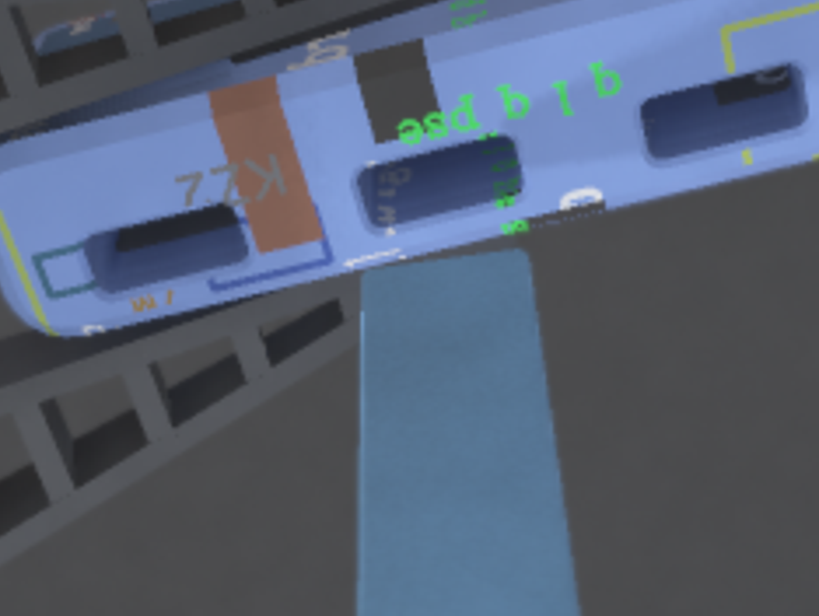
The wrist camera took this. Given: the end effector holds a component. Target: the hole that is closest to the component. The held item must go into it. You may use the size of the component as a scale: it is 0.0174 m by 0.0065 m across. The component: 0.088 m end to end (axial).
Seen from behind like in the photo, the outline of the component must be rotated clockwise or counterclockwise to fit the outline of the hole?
counterclockwise

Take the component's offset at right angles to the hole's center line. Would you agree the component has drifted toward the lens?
No
